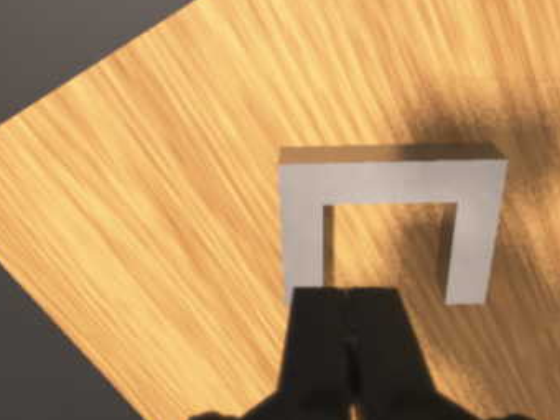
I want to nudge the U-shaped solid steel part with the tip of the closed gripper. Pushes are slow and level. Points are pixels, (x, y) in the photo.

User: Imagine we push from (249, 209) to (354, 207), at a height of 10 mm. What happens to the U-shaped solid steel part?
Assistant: It slides along with almost no turn.
